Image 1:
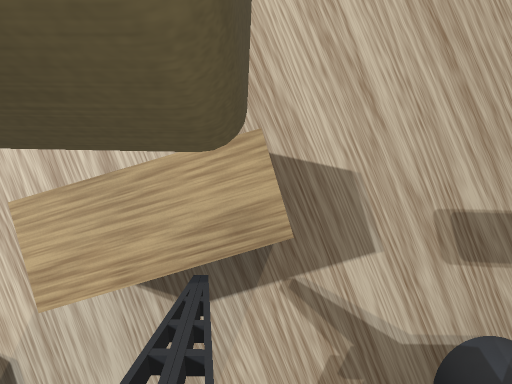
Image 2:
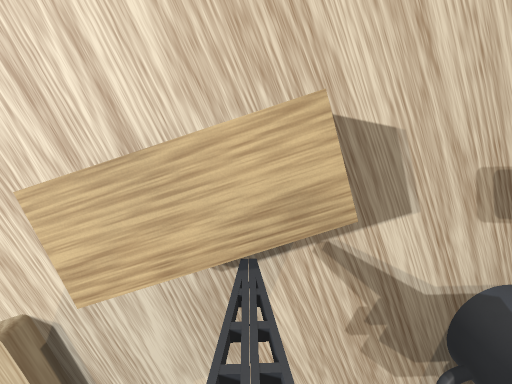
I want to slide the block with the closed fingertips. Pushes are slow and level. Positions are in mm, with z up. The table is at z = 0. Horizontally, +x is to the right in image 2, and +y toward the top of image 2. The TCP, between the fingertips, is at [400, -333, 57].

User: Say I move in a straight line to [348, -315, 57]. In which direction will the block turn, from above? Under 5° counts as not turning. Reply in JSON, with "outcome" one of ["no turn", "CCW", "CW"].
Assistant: {"outcome": "CW"}

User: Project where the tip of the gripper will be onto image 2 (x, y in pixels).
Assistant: [139, 232]

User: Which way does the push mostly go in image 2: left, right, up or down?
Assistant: left

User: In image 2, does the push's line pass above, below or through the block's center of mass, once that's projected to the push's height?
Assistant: Below it
